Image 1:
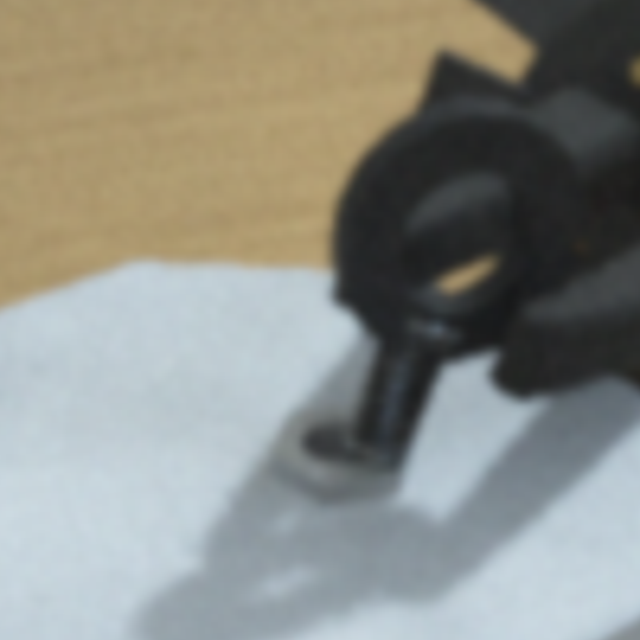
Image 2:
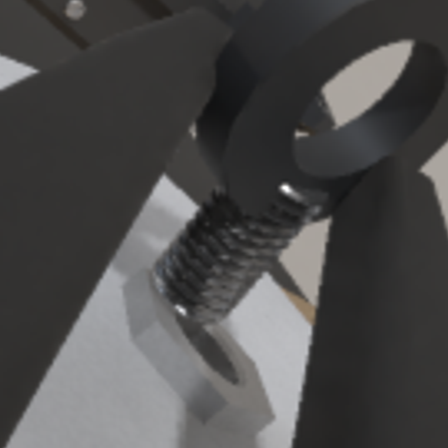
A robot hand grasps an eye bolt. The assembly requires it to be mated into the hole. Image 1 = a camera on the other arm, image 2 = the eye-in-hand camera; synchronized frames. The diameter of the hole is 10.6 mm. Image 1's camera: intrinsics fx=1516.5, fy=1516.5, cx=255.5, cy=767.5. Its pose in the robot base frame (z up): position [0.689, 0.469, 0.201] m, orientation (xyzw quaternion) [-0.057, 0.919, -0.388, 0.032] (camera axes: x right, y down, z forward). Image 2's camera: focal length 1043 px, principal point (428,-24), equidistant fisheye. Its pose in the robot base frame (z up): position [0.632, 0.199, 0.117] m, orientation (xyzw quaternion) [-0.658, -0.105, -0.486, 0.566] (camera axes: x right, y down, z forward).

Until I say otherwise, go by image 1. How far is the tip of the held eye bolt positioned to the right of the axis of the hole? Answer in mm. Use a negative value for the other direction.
5
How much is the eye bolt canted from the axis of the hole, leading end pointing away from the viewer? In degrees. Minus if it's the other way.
-8
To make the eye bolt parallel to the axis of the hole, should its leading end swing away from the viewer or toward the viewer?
Away
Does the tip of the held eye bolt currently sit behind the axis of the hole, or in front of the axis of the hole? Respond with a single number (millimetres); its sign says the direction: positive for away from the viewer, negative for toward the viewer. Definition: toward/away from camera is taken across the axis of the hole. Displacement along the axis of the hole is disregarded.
-4
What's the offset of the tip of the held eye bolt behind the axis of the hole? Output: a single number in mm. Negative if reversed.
-4
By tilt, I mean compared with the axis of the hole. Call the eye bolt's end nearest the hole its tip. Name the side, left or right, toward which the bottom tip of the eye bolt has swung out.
left
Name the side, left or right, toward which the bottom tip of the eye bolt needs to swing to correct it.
right
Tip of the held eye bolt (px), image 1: (375,444)
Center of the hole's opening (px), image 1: (343,442)
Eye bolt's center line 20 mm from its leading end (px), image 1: (428,309)
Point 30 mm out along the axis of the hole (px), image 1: (349,237)
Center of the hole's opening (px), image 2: (209,343)
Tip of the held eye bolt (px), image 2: (188,292)
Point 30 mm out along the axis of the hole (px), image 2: (420,168)
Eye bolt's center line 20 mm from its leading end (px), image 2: (296,163)
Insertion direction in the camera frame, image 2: [-0.76, 0.64, -0.11]
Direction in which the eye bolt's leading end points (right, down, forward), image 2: [-0.63, 0.76, 0.17]
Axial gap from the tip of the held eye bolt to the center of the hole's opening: 2 mm
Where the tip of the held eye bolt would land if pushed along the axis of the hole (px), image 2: (175,303)
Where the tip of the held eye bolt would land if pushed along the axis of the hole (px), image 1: (375,456)
